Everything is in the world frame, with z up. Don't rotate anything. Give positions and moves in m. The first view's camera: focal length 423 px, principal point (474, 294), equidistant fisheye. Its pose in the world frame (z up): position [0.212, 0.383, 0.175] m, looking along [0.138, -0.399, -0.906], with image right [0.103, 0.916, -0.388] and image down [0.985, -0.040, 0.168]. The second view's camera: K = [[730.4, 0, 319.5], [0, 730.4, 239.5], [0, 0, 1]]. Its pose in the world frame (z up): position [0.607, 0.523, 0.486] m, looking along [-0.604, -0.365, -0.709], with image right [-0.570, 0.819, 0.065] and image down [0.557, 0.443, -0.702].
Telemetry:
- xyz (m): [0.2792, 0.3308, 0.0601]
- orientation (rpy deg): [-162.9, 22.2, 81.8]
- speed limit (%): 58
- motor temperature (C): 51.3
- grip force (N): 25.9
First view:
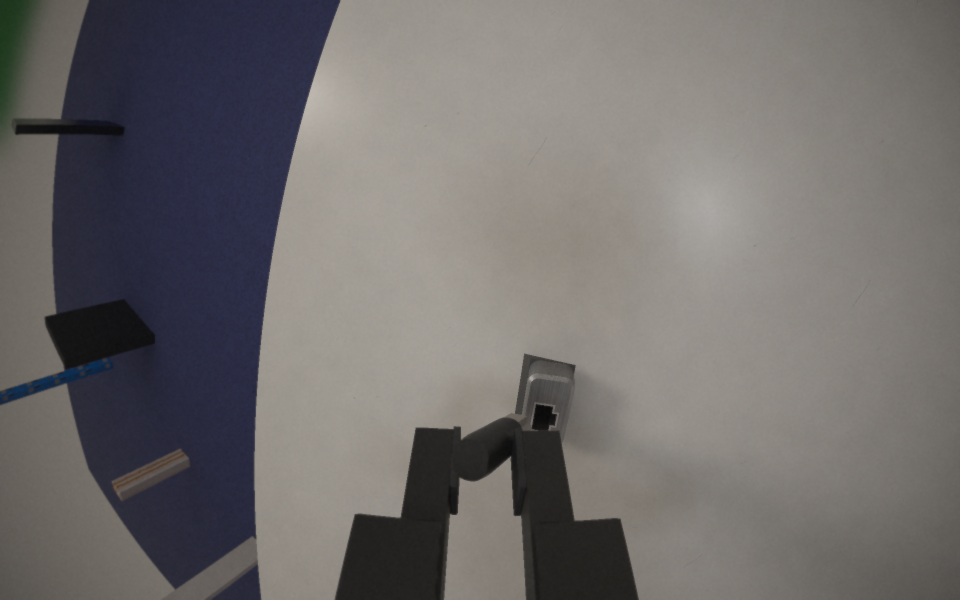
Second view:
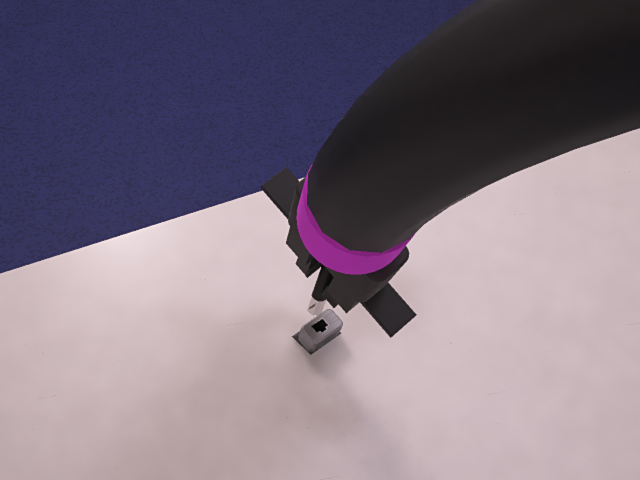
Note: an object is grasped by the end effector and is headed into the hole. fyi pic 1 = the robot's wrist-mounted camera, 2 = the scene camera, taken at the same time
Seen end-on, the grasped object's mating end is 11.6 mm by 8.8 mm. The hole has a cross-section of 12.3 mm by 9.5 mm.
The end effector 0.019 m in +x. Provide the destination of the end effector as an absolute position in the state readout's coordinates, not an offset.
[0.2982, 0.3308, 0.0601]
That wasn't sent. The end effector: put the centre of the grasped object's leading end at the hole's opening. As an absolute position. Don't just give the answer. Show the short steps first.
Now at [0.2792, 0.3308, 0.0601]
Move by [0.0010, 0.0069, -0.0126]
x: 0.2792 + 0.0010 = 0.2802
y: 0.3308 + 0.0069 = 0.3377
z: 0.0601 - 0.0126 = 0.0475
=> [0.2802, 0.3377, 0.0475]
